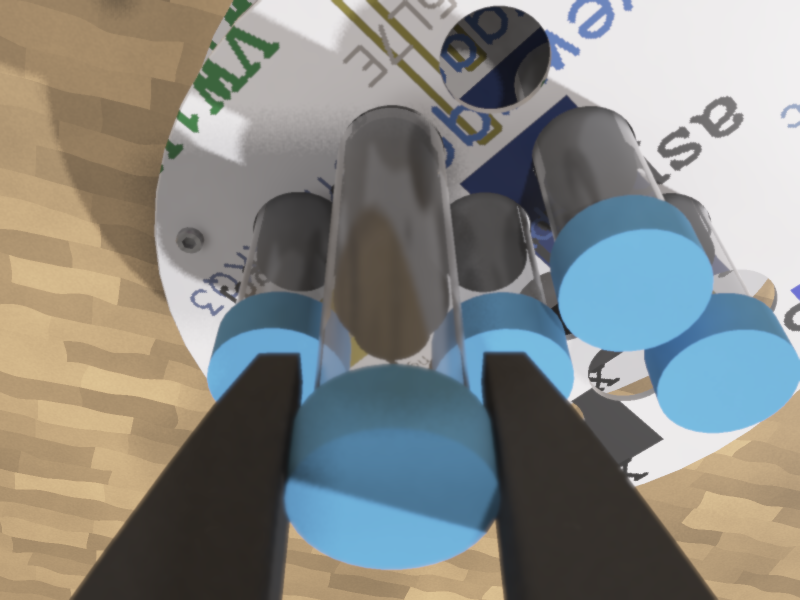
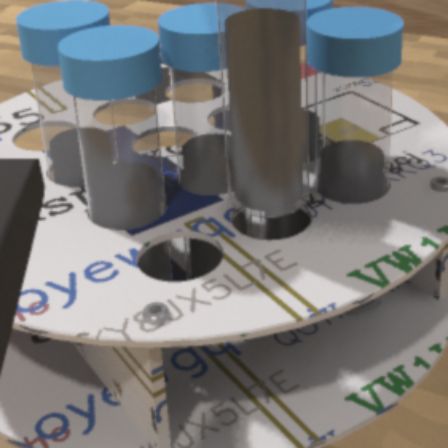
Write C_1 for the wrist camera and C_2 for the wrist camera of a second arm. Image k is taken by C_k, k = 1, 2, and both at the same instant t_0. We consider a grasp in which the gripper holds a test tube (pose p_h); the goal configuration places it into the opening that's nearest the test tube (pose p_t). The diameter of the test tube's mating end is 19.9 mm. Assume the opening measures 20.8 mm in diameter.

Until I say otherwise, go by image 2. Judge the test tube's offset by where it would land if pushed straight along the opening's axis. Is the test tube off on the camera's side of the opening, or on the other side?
the camera's side

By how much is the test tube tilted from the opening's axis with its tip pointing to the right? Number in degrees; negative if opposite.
+1
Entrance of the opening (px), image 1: (392, 153)
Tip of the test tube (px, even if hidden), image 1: (390, 154)
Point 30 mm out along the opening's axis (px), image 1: (391, 236)
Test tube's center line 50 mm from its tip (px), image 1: (391, 319)
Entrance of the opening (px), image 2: (271, 217)
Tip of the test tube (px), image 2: (269, 197)
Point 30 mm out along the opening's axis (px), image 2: (268, 110)
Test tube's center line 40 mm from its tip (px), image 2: (263, 45)
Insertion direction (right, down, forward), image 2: [0.03, 0.91, 0.42]
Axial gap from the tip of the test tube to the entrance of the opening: 8.2 mm
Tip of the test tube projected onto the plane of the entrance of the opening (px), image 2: (269, 226)
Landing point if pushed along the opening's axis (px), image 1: (391, 135)
